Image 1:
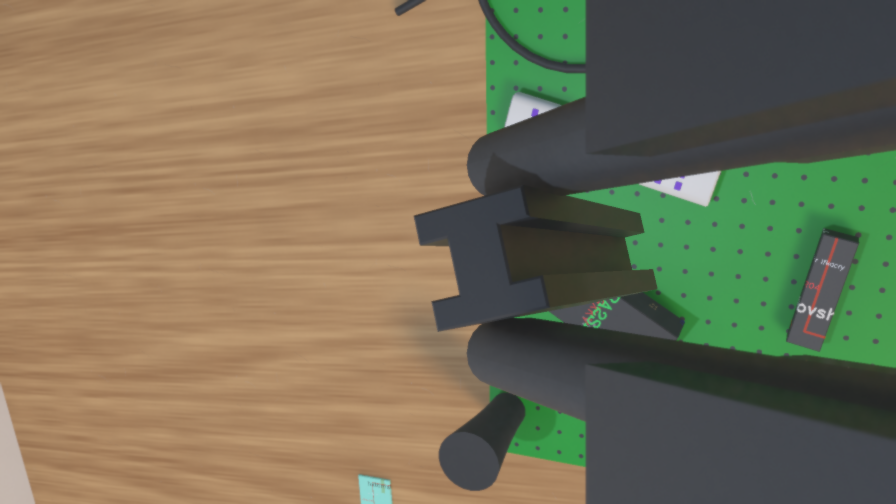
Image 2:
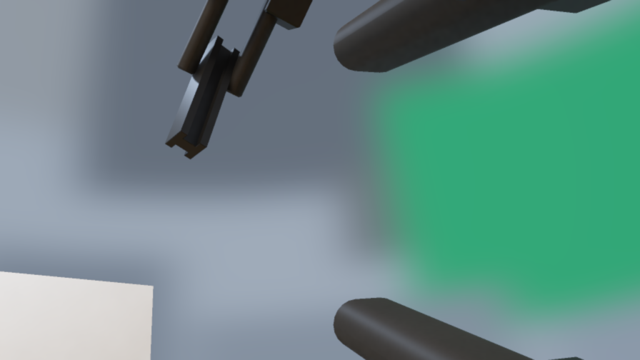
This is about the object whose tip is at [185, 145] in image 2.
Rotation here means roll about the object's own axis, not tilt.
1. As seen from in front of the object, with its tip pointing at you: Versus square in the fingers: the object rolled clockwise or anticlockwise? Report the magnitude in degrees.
13° clockwise
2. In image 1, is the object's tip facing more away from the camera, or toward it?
away
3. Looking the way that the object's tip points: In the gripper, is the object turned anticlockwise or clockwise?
anticlockwise
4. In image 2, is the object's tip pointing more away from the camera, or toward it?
toward
